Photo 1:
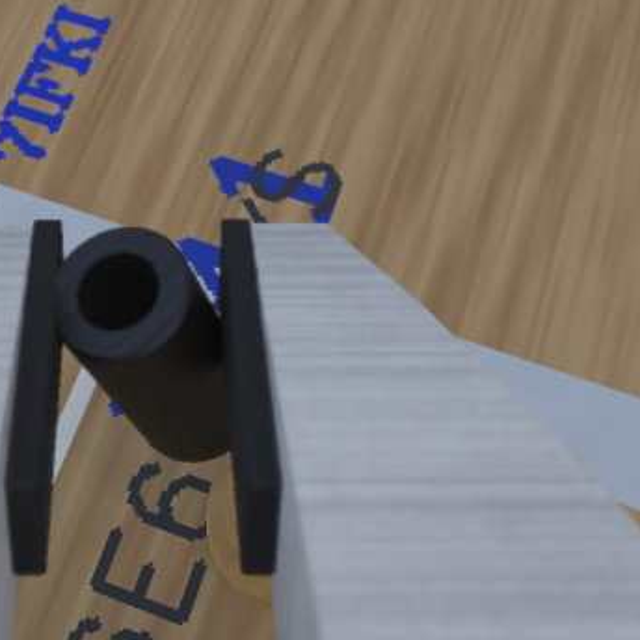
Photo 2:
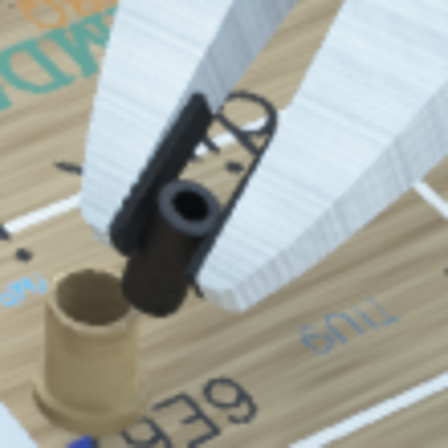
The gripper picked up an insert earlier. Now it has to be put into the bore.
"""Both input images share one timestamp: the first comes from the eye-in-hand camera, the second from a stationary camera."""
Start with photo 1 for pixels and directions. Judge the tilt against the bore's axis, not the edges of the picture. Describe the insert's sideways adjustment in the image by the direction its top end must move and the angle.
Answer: Right, 16°

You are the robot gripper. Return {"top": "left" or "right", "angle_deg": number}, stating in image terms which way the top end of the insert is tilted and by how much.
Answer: {"top": "left", "angle_deg": 16}

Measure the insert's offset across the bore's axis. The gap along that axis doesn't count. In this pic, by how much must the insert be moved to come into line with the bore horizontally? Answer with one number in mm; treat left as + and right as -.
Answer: -12.9 mm

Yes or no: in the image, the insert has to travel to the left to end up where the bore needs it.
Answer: No
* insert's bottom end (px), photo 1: x=196, y=402
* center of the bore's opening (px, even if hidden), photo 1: x=322, y=454
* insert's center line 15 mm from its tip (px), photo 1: x=152, y=339
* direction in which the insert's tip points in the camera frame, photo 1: [0.30, 0.48, 0.83]
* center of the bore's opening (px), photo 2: x=93, y=297
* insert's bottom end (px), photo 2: x=151, y=289
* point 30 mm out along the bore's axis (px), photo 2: x=98, y=172
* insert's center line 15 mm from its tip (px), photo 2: x=175, y=239
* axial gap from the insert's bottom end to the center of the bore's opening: 11.0 mm
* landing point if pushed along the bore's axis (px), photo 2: x=149, y=334
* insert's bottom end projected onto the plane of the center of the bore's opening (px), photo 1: x=192, y=441
